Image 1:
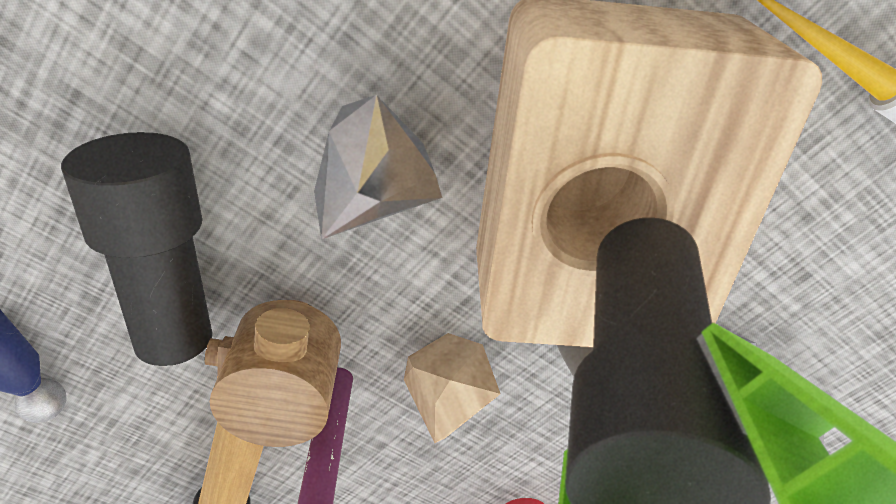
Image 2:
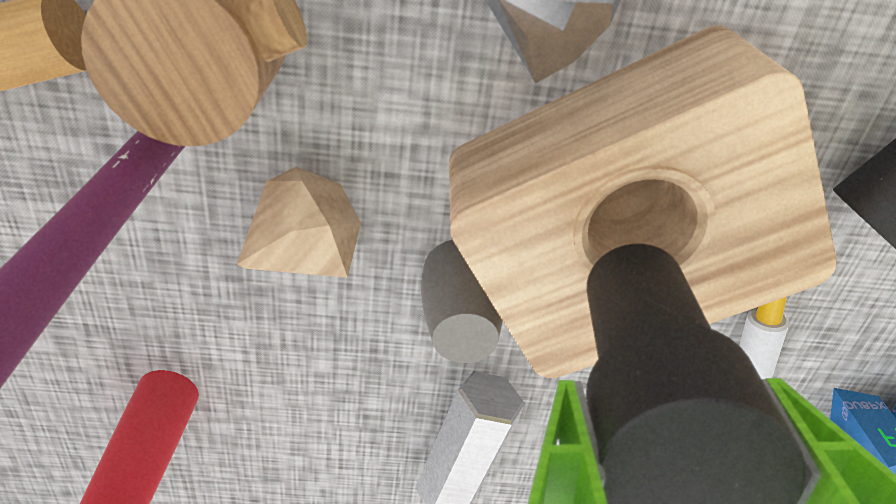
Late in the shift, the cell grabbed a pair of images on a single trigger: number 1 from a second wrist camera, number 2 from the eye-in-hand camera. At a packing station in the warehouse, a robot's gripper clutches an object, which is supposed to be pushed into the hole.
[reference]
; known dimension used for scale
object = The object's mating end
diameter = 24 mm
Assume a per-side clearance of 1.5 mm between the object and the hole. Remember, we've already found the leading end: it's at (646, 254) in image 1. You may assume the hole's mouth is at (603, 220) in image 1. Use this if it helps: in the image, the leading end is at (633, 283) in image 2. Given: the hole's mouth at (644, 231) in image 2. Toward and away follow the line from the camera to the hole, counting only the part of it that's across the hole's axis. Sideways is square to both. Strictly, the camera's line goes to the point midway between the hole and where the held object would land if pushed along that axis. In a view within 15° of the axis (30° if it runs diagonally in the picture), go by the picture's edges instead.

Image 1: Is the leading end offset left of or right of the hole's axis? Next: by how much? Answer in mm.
Right, 6.2 mm
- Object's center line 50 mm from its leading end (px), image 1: (657, 409)
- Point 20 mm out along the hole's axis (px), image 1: (622, 269)

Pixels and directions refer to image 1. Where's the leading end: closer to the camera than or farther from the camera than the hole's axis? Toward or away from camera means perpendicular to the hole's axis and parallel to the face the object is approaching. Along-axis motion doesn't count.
Farther

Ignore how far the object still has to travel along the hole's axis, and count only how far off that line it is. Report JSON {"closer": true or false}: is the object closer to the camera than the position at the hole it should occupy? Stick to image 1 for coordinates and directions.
{"closer": false}
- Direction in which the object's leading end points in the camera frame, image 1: [0.21, -0.57, 0.80]
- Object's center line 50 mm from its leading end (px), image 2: (674, 406)
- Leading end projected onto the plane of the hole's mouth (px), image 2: (630, 277)
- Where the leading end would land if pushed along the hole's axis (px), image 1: (643, 248)

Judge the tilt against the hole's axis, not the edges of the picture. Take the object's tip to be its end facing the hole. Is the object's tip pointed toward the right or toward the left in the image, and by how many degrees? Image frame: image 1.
Toward the right, 12°
